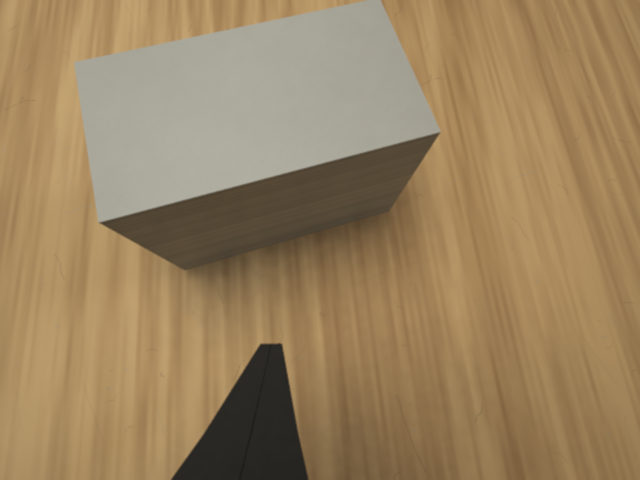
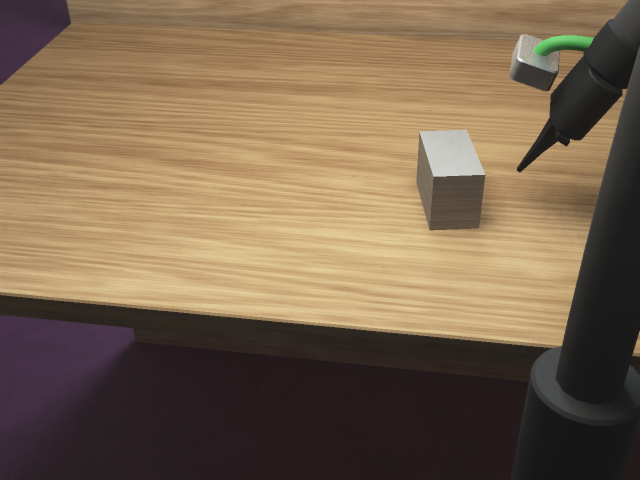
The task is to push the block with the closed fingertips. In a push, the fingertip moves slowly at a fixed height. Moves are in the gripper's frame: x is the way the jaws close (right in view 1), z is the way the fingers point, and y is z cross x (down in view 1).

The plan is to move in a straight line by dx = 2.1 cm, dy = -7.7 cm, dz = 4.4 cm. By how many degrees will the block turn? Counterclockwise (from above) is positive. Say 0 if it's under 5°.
36
